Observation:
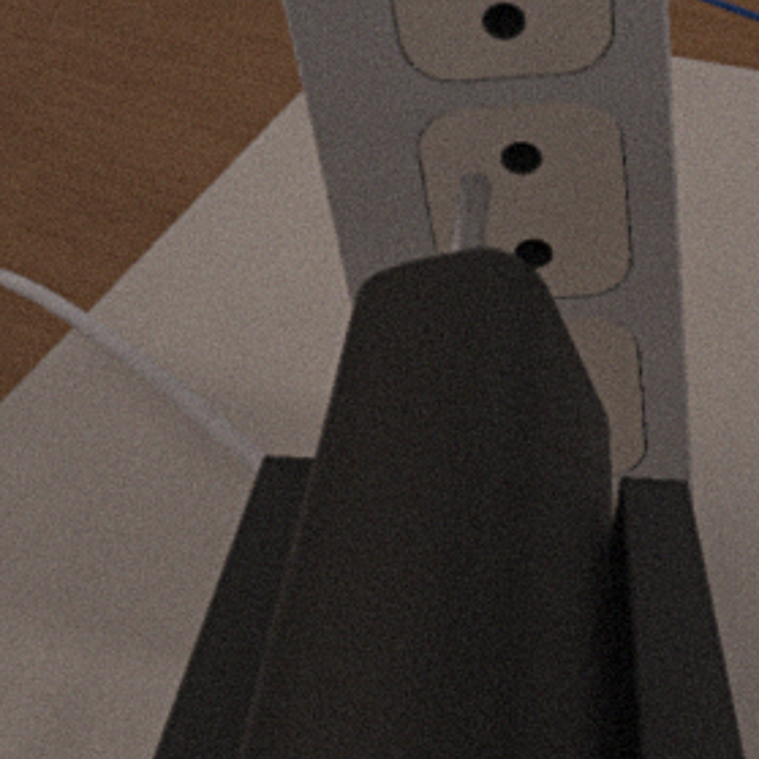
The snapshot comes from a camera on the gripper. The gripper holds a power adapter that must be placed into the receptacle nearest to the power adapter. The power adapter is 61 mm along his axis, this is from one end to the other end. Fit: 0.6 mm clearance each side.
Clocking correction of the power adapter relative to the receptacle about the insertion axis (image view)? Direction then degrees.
CW 12.9 deg

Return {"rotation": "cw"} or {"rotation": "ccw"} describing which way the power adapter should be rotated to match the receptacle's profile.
{"rotation": "cw"}

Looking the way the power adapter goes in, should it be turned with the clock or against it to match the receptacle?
With it

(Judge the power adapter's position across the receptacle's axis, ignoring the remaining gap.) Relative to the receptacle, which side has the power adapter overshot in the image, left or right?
Left

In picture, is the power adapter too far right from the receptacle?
No

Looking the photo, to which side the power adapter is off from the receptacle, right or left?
Left

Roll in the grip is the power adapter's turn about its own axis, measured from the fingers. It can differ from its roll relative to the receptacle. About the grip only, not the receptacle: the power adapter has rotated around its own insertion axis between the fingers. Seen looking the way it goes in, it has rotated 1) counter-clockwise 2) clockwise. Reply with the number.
1

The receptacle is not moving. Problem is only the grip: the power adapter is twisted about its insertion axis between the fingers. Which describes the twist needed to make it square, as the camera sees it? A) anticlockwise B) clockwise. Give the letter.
B

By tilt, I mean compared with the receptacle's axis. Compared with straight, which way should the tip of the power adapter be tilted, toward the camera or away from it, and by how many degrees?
Away from the camera, 3.7°

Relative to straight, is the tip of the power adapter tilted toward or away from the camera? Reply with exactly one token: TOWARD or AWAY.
TOWARD

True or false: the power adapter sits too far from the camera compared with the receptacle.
False

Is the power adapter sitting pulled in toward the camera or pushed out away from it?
Pulled in toward the camera, 8 mm.
